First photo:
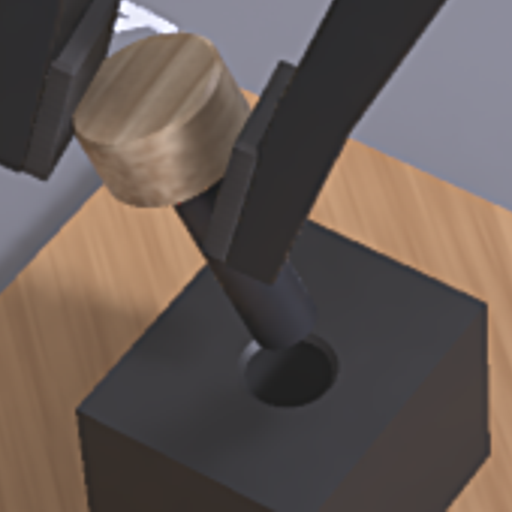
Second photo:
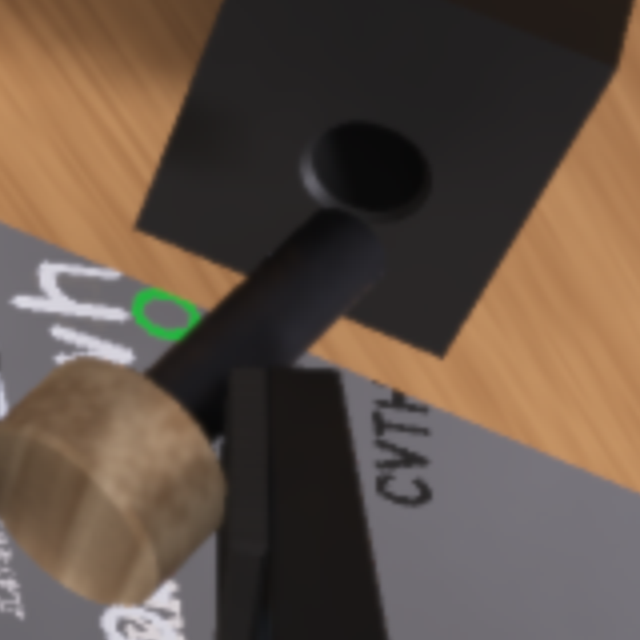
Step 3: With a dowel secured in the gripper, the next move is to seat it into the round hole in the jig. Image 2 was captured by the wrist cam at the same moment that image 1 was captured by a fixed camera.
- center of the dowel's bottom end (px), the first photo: [285, 323]
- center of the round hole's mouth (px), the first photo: [287, 368]
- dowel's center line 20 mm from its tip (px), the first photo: [196, 176]
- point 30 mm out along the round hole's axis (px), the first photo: [271, 150]
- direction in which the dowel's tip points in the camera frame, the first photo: [0.38, 0.74, 0.55]
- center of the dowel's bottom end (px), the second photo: [346, 246]
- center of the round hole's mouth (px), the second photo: [365, 173]
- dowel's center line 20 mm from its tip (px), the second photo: [172, 413]
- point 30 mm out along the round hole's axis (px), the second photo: [260, 466]
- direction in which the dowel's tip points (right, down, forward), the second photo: [0.67, -0.56, 0.48]
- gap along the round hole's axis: 7.4 mm
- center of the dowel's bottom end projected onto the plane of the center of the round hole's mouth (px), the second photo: [369, 181]
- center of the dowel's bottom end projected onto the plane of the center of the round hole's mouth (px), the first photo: [289, 374]
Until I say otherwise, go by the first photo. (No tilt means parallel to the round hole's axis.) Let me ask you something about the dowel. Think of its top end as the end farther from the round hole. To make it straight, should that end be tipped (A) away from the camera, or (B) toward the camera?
B
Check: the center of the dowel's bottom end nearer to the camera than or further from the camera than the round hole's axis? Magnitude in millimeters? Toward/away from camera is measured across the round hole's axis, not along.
0.8 mm nearer
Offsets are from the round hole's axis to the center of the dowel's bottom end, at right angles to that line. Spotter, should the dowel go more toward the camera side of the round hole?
No
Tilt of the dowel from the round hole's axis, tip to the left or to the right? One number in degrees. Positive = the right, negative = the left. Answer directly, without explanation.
20
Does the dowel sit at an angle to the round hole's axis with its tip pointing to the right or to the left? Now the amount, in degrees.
20° right
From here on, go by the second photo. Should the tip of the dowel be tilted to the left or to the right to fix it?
The tip should be tilted to the left.
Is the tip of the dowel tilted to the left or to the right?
The tip is tilted to the right.
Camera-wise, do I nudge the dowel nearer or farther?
nearer
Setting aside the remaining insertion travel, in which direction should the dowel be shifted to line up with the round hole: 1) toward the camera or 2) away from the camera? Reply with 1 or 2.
1
